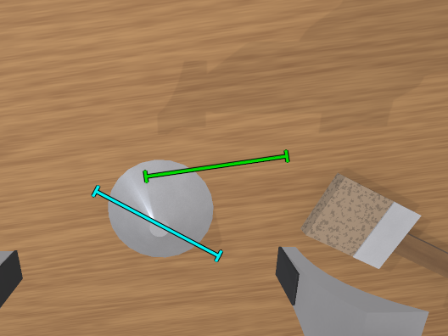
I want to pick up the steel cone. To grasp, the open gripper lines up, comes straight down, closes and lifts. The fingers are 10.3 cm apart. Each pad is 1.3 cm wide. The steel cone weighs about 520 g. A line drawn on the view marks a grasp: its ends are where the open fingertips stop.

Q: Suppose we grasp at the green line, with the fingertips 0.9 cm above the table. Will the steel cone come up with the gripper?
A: No.
